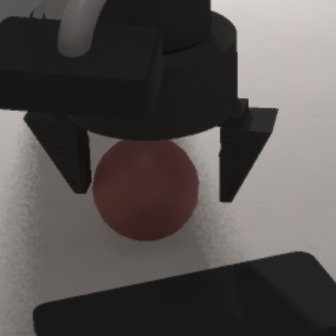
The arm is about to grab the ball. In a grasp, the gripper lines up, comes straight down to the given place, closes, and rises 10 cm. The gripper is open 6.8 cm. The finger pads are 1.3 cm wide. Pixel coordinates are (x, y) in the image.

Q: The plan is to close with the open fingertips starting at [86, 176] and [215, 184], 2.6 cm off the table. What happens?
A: It's held firmly, and lifts cleanly.
